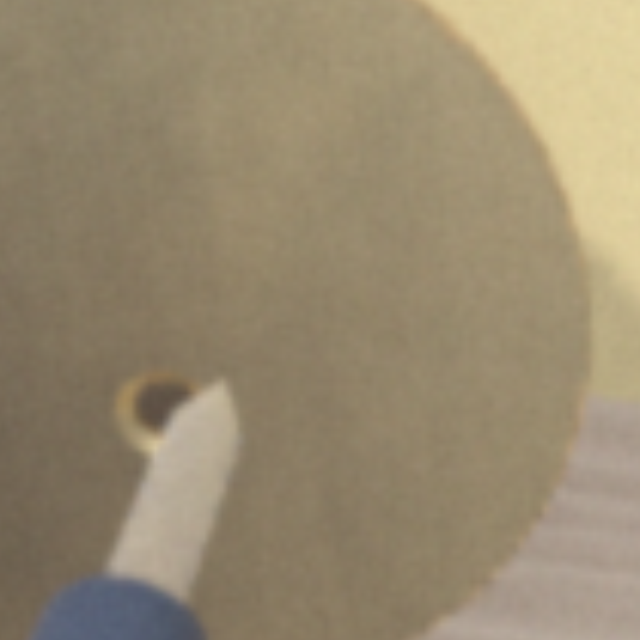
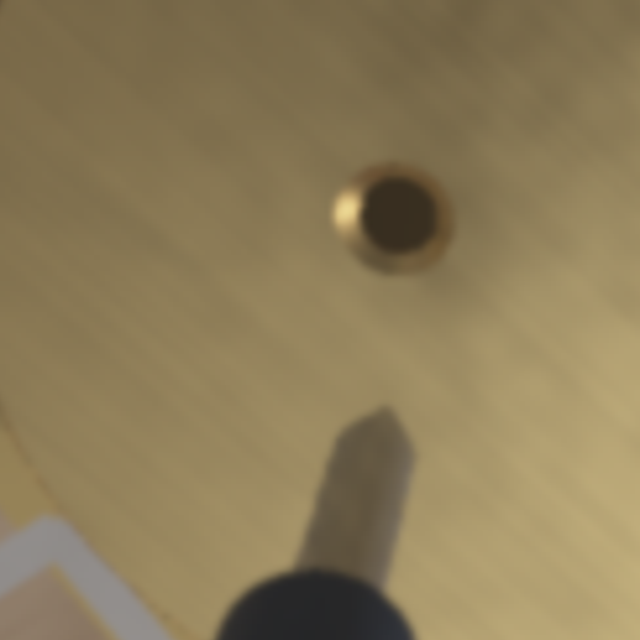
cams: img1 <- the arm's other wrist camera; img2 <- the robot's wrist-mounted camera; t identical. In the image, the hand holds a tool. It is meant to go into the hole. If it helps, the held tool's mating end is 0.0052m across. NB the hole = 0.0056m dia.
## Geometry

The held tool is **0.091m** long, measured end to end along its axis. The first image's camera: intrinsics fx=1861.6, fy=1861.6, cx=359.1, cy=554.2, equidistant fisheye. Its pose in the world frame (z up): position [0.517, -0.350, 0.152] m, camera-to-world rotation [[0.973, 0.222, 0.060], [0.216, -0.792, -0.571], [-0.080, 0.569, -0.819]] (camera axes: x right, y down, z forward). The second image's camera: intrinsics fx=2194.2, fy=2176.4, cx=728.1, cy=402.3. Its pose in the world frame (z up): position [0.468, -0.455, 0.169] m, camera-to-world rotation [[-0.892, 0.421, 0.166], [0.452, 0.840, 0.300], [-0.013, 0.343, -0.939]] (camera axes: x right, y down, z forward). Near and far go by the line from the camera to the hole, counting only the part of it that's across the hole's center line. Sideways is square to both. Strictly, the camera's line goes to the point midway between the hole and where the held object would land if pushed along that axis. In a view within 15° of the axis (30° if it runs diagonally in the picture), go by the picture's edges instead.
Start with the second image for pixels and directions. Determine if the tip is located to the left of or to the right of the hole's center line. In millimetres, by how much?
right, 5.4 mm
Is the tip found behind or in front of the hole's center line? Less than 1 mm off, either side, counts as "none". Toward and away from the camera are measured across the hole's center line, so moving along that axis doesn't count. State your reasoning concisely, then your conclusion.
The second image: tip at (387, 410), hole at (395, 219)
The first image: tip at (222, 385), hole at (164, 415)
Let g be the gap along the axis, d the offset away from the second image's camera, and s the offset to the right in the second image
s ≈ 5.4 mm
In the second image it looks 11.3 mm out along the axis: 0.31 g + 0.95 d - 0.05 s = 11.3
In the first image it looks -3.5 mm out along the axis: 0.53 g - 0.55 d - 0.64 s = -3.5
Solving: g = 9.4 mm, d = 9.1 mm
Answer: behind
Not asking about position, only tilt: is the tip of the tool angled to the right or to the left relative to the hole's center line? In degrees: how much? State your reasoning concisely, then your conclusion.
Tip at (387, 410)
30 mm back along its center line: (329, 615)
If it were straight, that would be at (297, 603)
The difference has a component of 33.9 px to the right
At about 18.8 px/mm, that's 33.9 / 18.8 = 1.8 mm
Its rear end leans asin(1.8 / 30) = 3° that way, so its tip points to the left
Answer: left, 3°
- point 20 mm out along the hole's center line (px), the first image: (118, 554)
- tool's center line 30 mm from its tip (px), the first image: (139, 604)
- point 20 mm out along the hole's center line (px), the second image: (344, 306)
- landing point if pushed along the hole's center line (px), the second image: (408, 364)
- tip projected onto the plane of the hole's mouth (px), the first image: (239, 327)
